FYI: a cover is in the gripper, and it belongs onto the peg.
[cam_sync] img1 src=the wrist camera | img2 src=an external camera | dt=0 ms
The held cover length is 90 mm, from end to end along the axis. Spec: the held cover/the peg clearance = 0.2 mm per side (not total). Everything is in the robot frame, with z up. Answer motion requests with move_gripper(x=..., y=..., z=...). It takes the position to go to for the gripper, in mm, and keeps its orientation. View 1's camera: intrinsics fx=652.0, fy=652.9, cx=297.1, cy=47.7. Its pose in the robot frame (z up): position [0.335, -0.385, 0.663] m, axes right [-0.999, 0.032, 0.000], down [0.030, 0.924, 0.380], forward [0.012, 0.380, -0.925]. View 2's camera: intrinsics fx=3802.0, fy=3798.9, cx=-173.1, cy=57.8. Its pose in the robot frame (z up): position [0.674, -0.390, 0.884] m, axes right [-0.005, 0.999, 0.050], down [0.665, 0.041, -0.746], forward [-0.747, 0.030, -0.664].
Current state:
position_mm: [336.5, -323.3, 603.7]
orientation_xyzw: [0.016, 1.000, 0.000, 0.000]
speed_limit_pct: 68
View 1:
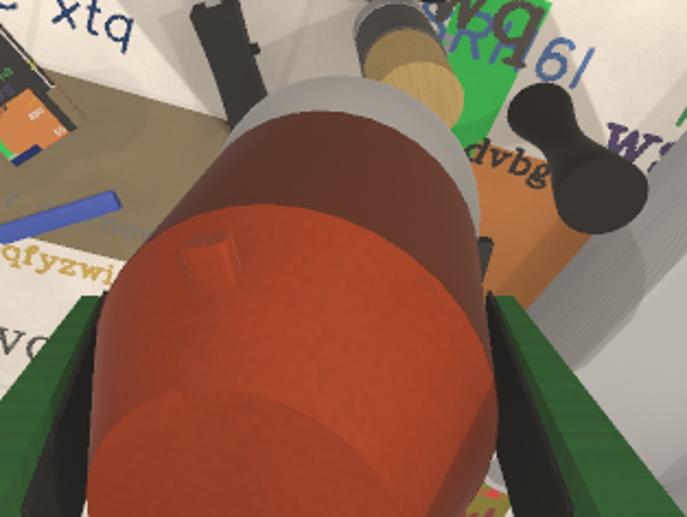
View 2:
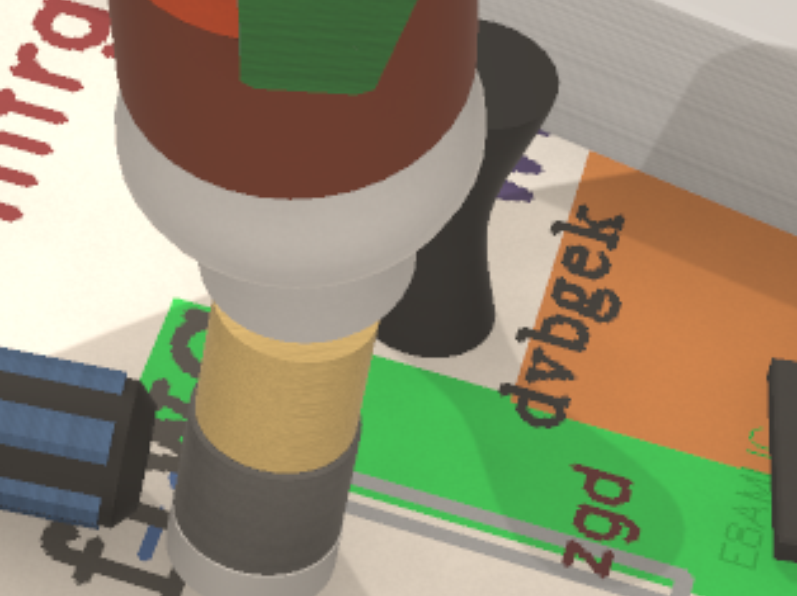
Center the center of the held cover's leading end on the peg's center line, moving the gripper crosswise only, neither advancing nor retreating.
move_gripper(x=319.5, y=-319.6, z=603.7)
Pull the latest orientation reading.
[0.016, 1.000, 0.000, 0.000]
